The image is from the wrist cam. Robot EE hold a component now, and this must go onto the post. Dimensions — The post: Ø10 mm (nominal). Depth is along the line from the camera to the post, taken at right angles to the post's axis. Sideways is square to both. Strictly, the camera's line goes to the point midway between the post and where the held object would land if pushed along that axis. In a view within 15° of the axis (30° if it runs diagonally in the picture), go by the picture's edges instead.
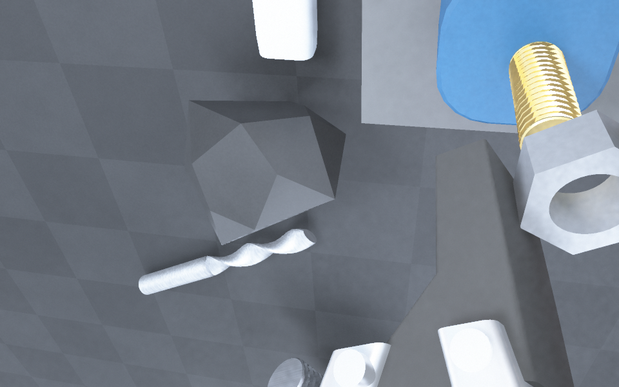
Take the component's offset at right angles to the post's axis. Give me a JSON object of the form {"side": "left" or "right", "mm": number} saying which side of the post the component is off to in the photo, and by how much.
{"side": "right", "mm": 2.3}

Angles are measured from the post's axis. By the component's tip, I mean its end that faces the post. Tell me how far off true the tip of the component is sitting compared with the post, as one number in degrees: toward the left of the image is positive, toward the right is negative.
3.9°

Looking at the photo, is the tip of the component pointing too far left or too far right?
It's pointing too far left.

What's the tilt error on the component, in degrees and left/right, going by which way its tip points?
3.9° left

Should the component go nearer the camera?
No

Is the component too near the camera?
Yes
